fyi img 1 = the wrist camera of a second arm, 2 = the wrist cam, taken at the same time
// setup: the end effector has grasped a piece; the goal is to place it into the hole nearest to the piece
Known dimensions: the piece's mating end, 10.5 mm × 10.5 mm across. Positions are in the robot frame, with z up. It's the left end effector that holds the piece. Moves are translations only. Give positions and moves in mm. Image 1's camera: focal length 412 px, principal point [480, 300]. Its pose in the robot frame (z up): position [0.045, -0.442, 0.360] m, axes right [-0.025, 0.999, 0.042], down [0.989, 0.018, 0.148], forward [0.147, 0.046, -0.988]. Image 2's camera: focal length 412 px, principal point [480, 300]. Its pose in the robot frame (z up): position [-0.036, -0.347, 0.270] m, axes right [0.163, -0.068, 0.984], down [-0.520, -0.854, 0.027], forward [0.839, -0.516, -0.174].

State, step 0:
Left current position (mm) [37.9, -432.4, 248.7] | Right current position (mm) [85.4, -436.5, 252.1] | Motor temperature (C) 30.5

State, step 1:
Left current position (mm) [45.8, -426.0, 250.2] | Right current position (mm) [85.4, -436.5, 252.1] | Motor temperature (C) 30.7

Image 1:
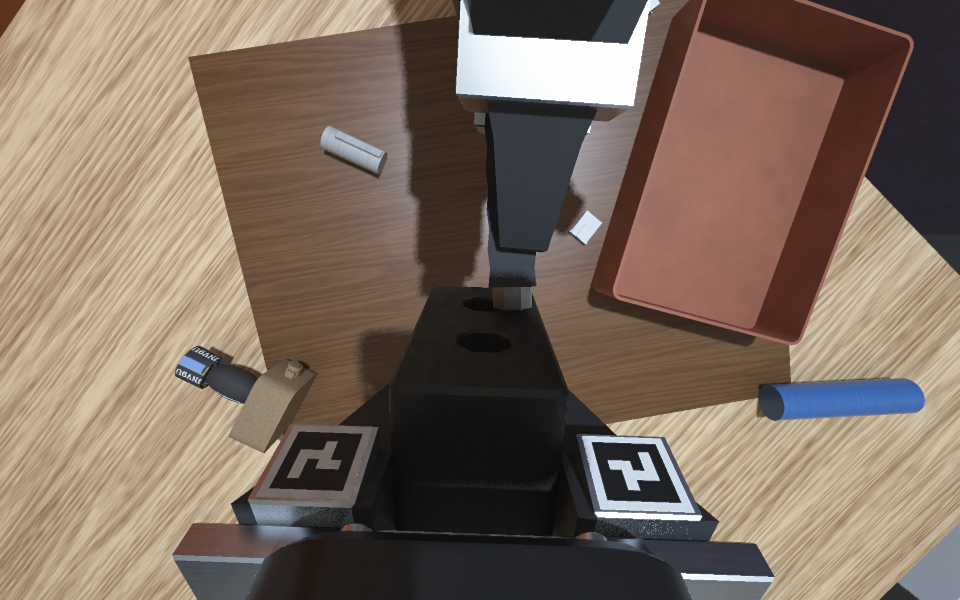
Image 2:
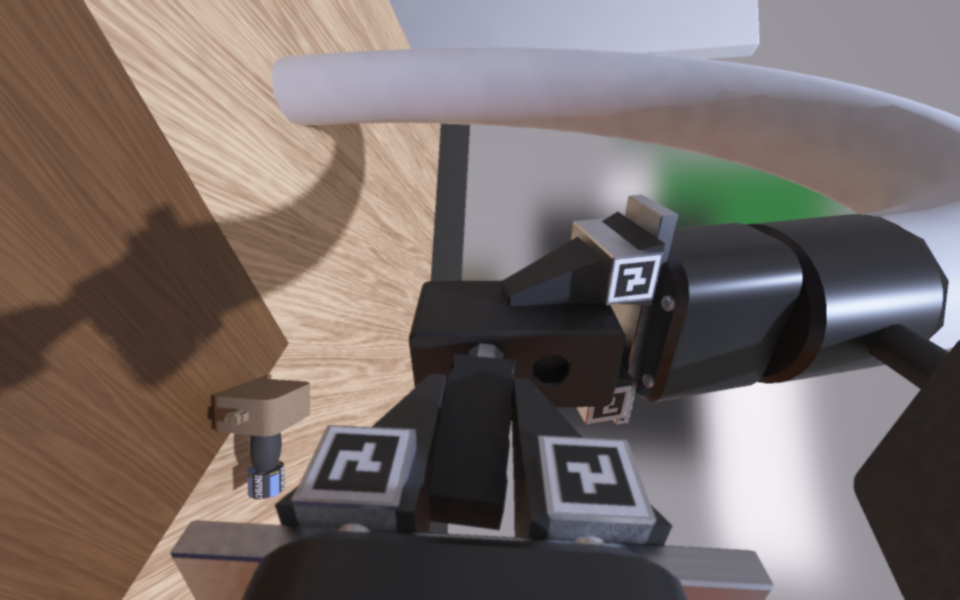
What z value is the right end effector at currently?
252.1
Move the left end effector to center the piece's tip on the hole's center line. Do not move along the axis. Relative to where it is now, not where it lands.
[-0.9, -7.1, -5.8]
